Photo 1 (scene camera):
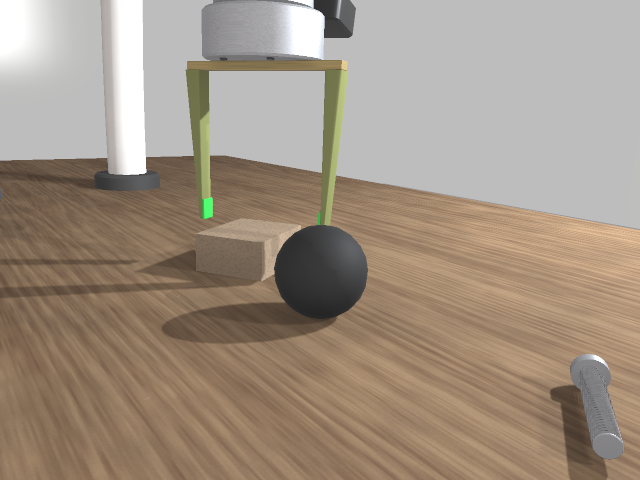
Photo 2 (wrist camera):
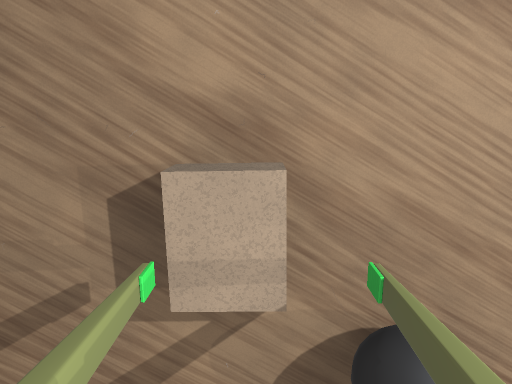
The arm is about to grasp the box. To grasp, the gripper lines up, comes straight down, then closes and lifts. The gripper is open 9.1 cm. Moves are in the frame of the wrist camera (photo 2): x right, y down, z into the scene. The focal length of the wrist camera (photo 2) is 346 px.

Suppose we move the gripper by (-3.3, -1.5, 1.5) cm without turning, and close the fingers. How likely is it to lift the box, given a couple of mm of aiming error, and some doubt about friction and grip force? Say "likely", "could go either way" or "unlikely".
could go either way
